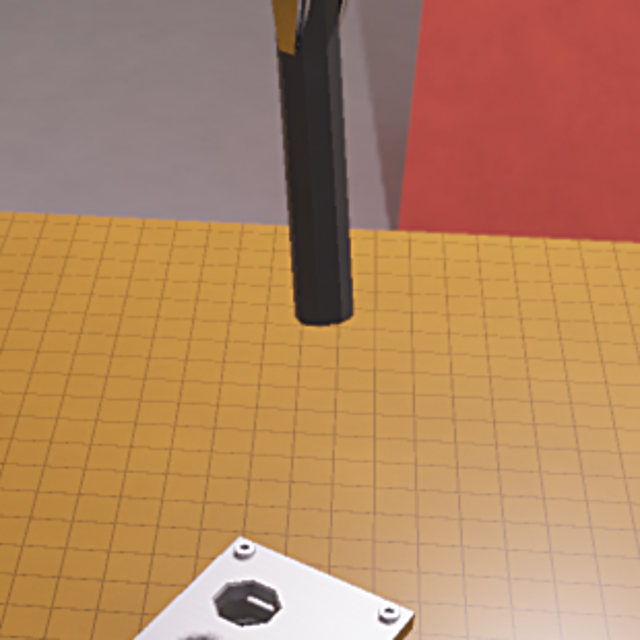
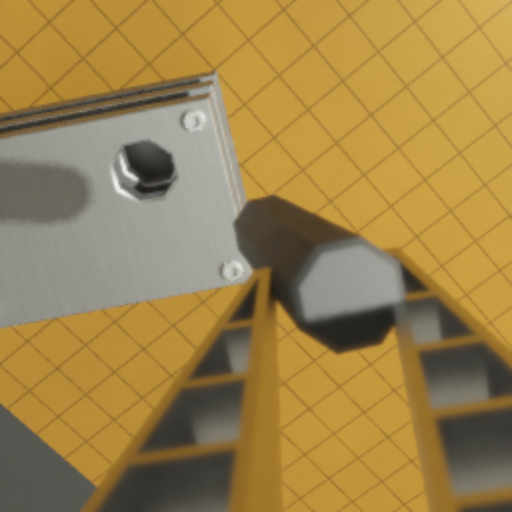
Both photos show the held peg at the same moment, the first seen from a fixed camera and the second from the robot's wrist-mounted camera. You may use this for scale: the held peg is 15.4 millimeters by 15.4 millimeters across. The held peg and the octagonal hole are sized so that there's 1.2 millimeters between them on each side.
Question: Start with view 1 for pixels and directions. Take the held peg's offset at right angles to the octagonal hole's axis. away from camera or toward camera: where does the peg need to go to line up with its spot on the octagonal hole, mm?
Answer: toward camera, 36.5 mm

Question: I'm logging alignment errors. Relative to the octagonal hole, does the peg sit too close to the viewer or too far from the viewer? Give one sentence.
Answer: It sits too far from the viewer.

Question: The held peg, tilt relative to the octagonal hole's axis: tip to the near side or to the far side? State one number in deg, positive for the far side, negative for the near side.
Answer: -17

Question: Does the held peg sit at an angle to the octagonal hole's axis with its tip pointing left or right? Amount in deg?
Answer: Right, 7°

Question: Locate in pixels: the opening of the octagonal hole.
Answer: (246, 602)

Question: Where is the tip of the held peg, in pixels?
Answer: (324, 319)

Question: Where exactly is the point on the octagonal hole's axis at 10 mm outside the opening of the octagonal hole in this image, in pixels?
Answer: (248, 577)

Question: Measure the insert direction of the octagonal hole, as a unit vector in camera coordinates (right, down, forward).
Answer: [0.00, 0.76, 0.65]

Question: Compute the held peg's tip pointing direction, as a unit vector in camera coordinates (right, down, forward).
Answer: [0.10, 0.91, 0.40]

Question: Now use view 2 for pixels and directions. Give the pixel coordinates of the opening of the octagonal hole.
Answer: (144, 172)

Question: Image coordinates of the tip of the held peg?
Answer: (267, 229)

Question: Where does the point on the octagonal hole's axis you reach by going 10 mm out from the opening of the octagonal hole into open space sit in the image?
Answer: (139, 183)

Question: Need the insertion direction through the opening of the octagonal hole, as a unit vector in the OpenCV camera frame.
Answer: [-0.03, -0.44, 0.90]

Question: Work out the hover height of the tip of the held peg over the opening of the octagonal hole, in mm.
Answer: 74.1 mm

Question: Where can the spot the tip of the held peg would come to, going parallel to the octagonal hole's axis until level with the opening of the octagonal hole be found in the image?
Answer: (272, 136)

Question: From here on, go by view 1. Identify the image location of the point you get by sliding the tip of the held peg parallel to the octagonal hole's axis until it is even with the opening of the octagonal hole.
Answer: (308, 526)

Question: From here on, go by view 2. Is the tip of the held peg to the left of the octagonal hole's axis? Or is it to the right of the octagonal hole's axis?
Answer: Right

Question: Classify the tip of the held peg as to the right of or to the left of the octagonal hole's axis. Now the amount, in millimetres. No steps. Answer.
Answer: Right, 34.6 mm
